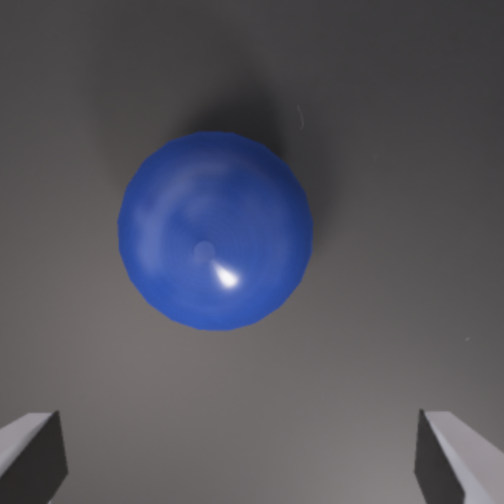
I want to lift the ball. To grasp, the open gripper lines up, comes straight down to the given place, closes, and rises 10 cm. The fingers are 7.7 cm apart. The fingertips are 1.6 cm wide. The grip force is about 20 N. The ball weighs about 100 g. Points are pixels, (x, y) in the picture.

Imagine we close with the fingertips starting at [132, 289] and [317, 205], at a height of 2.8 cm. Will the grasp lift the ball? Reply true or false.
true
